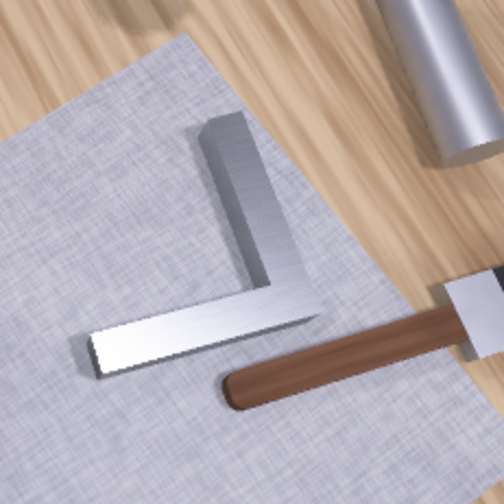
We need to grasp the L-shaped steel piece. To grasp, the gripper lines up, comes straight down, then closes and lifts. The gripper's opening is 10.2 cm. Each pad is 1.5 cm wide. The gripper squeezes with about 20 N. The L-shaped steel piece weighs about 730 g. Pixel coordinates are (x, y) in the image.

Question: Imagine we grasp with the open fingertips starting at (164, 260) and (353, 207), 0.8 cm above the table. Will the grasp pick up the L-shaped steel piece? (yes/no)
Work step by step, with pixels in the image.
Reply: Way in: clear.
The fingers overlap it by 1.7 cm from their tips.
Width at the pads: 1.8 cm
Once gripped, the pads press on it head-on.
Weight: about 730 g
Center of mass: (224, 270), 2.8 cm horizontally from the middle of where it's gripped
The pads can hold that.
Answer: yes
